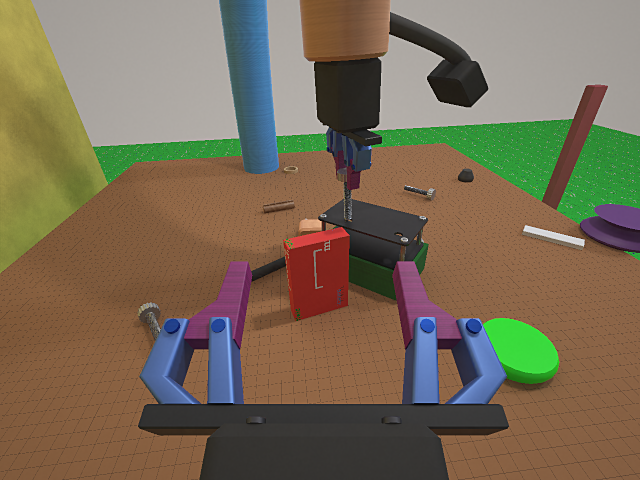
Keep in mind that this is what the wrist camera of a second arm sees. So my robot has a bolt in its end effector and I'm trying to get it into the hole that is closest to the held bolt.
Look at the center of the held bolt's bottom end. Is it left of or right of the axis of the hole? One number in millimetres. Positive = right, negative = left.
-1

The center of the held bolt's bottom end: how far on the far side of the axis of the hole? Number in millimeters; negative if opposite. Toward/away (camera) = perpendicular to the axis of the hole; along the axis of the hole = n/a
-2

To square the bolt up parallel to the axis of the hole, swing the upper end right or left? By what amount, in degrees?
right, 2 deg

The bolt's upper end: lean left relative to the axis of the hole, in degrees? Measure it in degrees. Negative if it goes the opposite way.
+2

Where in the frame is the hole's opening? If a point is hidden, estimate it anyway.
(348, 220)

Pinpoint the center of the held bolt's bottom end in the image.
(347, 218)

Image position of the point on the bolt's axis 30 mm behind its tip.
(347, 191)

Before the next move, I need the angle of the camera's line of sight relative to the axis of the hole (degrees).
61 deg

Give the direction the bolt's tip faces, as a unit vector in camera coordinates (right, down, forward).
[0.06, 0.84, 0.54]

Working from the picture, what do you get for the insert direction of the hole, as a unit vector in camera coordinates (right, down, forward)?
[0.03, 0.84, 0.53]

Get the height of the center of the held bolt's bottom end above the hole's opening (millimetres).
3 mm

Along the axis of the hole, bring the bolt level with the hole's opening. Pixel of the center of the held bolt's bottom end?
(347, 220)
